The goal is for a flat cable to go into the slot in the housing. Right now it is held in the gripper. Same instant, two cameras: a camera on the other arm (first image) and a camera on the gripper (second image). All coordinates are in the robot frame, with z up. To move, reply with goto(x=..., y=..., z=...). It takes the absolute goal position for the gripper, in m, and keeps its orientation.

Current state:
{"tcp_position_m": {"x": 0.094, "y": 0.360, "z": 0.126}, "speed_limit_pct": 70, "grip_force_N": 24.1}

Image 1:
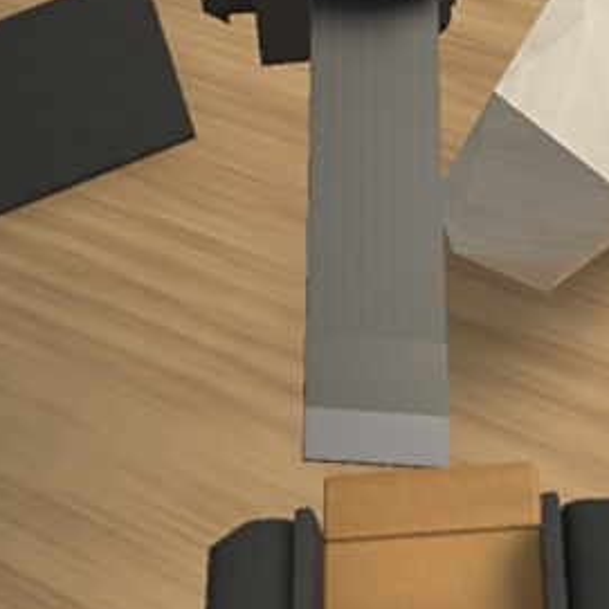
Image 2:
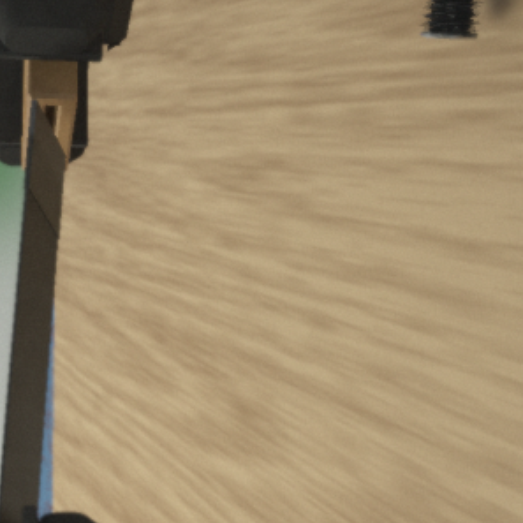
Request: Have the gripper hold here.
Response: goto(x=0.094, y=0.360, z=0.126)
